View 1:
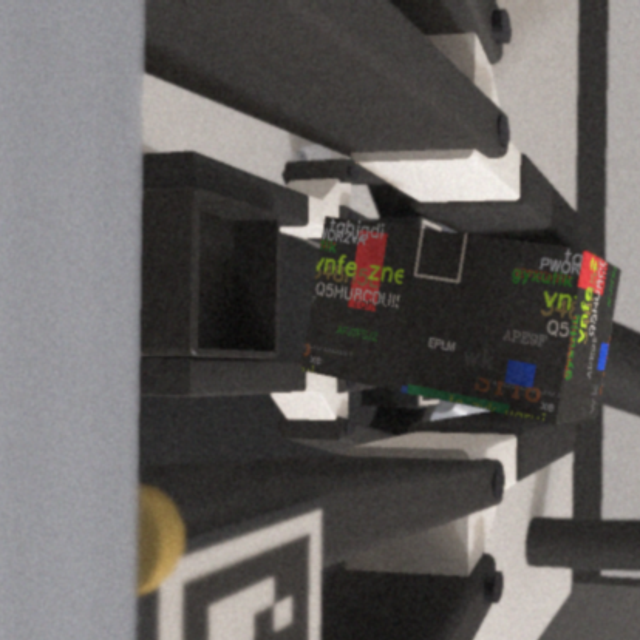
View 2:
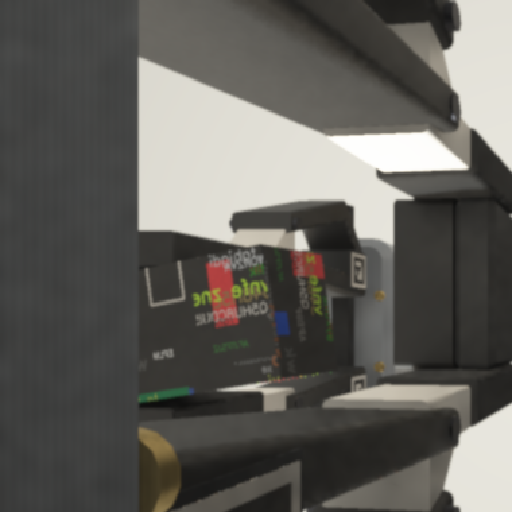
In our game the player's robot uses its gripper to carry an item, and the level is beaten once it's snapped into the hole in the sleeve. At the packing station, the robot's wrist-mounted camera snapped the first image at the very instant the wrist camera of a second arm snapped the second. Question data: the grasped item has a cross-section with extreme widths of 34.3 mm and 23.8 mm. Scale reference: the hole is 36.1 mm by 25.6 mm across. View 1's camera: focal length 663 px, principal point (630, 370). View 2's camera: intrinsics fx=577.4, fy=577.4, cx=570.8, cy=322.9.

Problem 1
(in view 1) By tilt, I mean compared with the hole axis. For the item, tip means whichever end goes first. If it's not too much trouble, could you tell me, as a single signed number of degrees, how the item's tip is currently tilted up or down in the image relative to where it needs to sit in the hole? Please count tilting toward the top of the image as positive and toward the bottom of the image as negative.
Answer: +8°
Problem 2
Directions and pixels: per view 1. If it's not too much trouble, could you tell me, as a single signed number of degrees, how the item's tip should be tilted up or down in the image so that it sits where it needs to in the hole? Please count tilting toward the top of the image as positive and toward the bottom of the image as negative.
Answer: -8°
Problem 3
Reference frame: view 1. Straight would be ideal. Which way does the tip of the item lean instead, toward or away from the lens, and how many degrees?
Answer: Away from the lens, 7°
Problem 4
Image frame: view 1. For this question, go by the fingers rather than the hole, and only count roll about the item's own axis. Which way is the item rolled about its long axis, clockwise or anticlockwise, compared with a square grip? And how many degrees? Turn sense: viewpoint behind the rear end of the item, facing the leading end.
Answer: 0°
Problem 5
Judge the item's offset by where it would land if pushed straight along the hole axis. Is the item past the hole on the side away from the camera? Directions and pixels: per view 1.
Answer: No
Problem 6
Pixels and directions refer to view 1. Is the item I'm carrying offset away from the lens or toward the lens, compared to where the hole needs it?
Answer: It's offset toward the lens.
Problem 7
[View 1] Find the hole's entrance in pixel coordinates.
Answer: (240, 279)
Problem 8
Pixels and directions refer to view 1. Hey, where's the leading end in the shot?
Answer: (349, 299)
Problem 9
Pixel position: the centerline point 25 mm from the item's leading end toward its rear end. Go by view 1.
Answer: (441, 315)
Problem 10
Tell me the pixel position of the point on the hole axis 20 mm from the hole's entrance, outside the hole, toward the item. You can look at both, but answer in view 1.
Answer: (311, 278)
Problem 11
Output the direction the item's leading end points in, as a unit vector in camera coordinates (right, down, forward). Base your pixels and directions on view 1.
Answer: [-0.95, -0.17, 0.27]
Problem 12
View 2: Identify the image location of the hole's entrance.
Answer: (416, 287)
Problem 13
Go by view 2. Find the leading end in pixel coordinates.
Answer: (303, 311)
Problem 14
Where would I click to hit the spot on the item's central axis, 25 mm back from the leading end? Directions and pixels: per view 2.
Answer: (224, 326)
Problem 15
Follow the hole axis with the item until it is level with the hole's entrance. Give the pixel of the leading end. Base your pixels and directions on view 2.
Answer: (423, 311)
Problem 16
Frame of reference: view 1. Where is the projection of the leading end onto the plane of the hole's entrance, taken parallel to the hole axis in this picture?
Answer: (224, 300)
